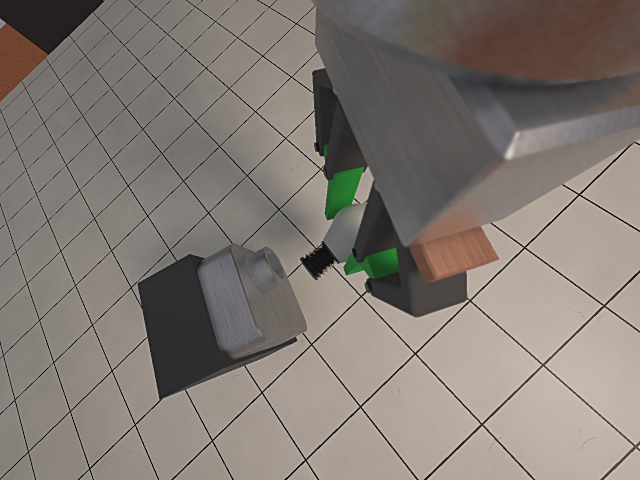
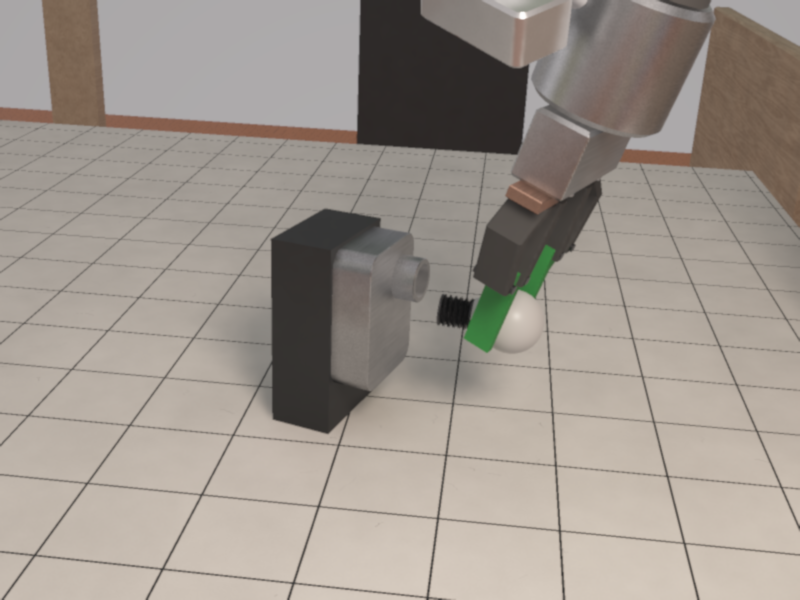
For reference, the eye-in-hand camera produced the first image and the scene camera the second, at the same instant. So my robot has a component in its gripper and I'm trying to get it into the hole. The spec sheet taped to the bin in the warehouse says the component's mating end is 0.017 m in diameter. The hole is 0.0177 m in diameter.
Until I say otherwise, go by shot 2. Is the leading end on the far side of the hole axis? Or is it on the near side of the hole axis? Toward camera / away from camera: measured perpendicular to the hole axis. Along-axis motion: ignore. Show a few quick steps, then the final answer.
Shot 2: leading end at [439, 309], hole at [422, 280]
Shot 1: leading end at [308, 269], hole at [275, 264]
Let g be the gap along the axis, d the offset away from shot 2's camera, and s the offset downward in shot 2
s ≈ 12.6 mm
In shot 2 it looks 11.5 mm out along the axis: 0.94 g + 0.33 d = 11.5
In shot 1 it looks 11.4 mm across the axis (down is positive): -0.73 d + 0.68 s = 11.4
Solving: g = 13.6 mm, d = -3.9 mm
Answer: Near side
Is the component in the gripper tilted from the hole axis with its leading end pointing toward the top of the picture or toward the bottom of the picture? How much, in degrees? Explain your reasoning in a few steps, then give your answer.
Leading end at [439, 309]
50 mm back along its center line: [538, 326]
If it were straight, that would be at [535, 328]
The difference has a component of 3.1 px toward the top of the picture
At about 2.03 px/mm, that's 3.1 / 2.03 = 1.5 mm
Its tail end leans asin(1.5 / 50) = 2° that way, so its leading end points toward the bottom of the picture
Answer: 2 degrees down
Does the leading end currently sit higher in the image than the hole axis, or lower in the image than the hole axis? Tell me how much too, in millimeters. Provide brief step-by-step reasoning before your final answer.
Leading end at [439, 309], hole at [422, 280]
Gap along the axis ≈ 13.6 mm
Pushed straight in, it lands at [414, 304]
Its miss has a component of 24.7 px toward the bottom of the picture
Scale that way ≈ 1.95 px/mm
Offset = 24.7 / 1.95 = 12.7 mm
Answer: 12.7 mm lower
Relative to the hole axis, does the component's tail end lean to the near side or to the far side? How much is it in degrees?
11 degrees to the far side
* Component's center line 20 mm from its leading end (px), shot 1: [335, 248]
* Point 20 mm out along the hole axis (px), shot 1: [306, 247]
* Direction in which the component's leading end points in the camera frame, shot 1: [-0.80, 0.61, -0.01]
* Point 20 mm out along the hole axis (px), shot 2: [458, 287]
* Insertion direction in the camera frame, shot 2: [-0.92, -0.19, 0.35]
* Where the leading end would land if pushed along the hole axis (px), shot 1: [287, 280]
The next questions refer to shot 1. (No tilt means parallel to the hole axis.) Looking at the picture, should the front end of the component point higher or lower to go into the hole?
higher
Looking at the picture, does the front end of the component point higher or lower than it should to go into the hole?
lower
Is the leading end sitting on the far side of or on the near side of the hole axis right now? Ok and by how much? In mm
7.1 mm to the far side
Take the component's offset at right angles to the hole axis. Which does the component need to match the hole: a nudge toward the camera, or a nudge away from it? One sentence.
It needs a nudge toward the camera.
